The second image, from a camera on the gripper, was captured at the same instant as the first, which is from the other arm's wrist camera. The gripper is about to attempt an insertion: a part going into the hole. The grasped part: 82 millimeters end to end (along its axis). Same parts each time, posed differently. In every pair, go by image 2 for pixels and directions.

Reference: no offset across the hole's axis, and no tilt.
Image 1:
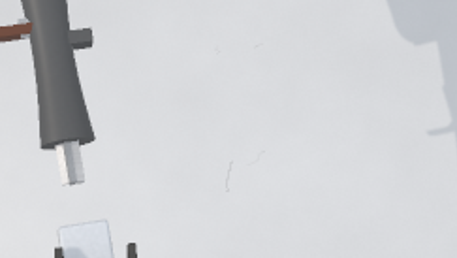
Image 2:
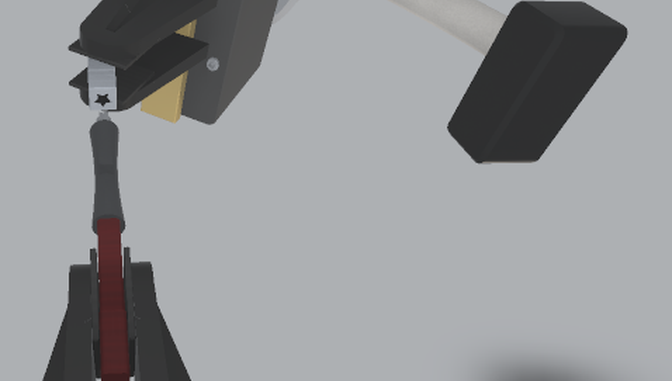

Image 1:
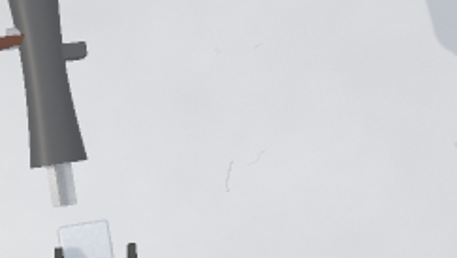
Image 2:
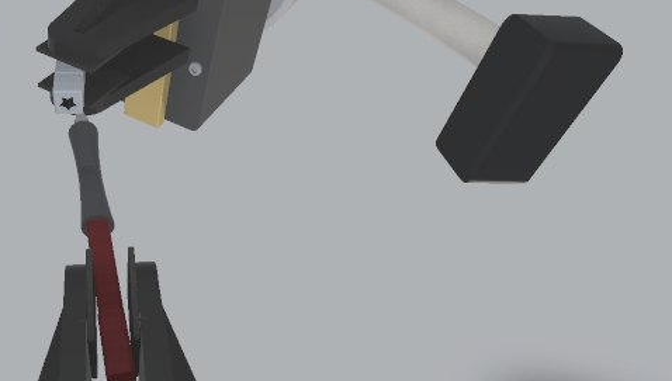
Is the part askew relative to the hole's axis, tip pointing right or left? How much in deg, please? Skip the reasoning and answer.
Left, 8 degrees

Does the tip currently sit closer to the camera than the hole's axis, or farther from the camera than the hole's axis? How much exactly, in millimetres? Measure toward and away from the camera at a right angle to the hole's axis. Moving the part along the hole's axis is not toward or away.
Farther, 2 mm
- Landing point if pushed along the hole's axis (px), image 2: (81, 109)
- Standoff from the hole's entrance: 3 mm

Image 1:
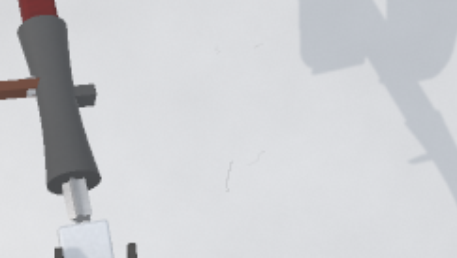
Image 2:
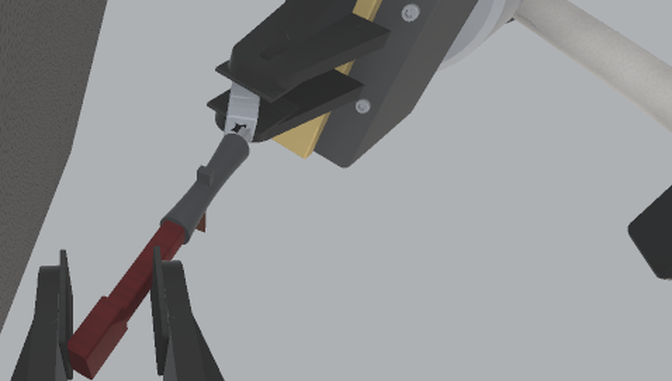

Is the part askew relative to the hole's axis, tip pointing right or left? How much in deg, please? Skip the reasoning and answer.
Right, 20 degrees
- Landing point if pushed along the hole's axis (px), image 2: (246, 130)
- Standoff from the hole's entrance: 1 mm

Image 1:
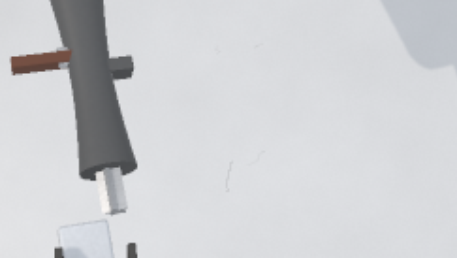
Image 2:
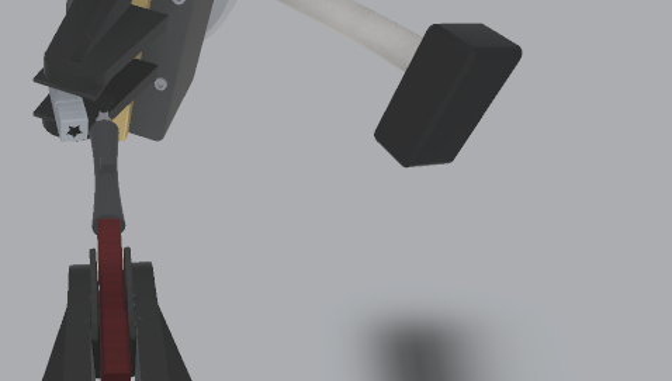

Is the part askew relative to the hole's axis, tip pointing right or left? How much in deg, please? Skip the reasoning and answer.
Right, 10 degrees

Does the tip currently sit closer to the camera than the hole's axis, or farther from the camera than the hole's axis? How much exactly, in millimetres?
Closer, 3 mm
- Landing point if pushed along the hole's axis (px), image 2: (103, 115)
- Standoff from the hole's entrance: 0 mm
